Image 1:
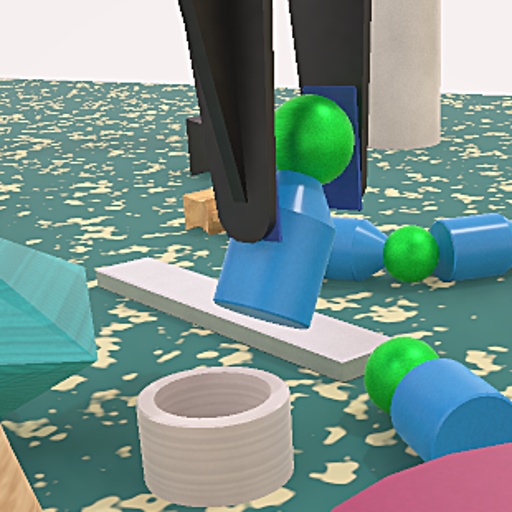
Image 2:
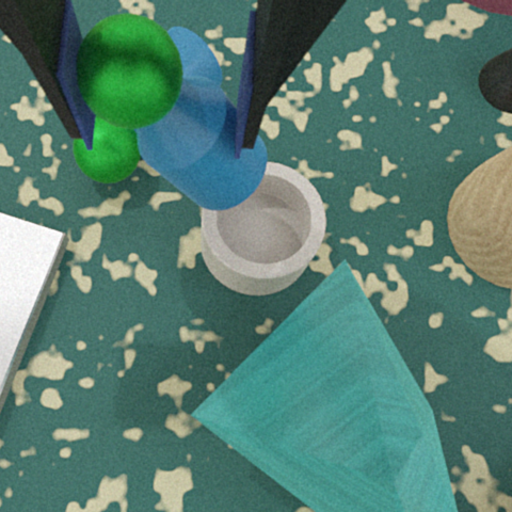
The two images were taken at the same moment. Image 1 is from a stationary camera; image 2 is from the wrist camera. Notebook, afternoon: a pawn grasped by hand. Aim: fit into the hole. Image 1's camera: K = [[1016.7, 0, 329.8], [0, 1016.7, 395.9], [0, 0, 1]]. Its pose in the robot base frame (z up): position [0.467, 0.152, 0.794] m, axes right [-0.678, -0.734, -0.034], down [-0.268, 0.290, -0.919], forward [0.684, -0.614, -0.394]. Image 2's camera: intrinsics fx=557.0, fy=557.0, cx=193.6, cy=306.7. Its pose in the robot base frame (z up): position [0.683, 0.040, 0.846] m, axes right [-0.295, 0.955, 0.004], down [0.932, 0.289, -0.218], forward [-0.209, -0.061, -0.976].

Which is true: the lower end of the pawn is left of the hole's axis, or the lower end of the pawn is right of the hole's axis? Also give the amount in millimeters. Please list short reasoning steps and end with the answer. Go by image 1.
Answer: Bottom at x=260, y=316, hole at x=213, y=393
Gap along the axis ≈ 14.5 mm
Pushed straight in, it lands at x=265, y=381
Its miss has a component of 52.8 px right
Scale that way ≈ 4.82 px/mm
Offset = 52.8 / 4.82 = 11.0 mm
=> right, 11.0 mm
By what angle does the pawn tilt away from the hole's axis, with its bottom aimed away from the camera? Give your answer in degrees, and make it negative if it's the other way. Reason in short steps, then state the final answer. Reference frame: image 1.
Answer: If it were straight, the pawn would be seen about 72° from end-on
It's seen about 95° from end-on
Its back end leans 95 - 72 = 23° away from the camera, so its bottom points towards the camera
=> -23
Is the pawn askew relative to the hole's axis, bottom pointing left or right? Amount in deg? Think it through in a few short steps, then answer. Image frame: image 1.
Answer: Bottom at x=260, y=316
30 mm back along its center line: x=299, y=176
If it were straight, that would be at x=251, y=169
The difference has a component of 50.8 px right
At about 5.0 px/mm, that's 50.8 / 5.0 = 10.2 mm
Its back end leans asin(10.2 / 30) = 20° that way, so its bottom points left
=> left, 20 degrees
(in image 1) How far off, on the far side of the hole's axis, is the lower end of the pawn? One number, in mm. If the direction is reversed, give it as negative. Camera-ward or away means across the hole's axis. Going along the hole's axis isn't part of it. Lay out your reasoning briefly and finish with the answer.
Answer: Image 1: bottom at x=260, y=316, hole at x=213, y=393
Image 2: bottom at x=226, y=169, hole at x=263, y=218
Let g be the gap along the axis, d the offset away from image 1's camera, and s the offset to the right in image 1
s ≈ 11.0 mm
In image 1 it looks 15.1 mm out along the axis: 0.92 g + 0.38 d - 0.01 s = 15.1
In image 2 it looks 7.8 mm out along the axis: 0.39 g - 0.76 d + 0.52 s = 7.8
Solving: g = 14.6 mm, d = 4.7 mm
=> 4.7
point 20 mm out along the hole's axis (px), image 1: x=205, y=301
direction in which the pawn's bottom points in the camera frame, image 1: [-0.27, 0.96, -0.03]
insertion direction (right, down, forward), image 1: [0.03, 0.92, 0.39]
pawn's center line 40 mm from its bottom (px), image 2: x=121, y=64
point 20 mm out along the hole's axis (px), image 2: x=275, y=183
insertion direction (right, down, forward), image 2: [0.00, 0.22, 0.98]
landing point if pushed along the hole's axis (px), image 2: x=223, y=195
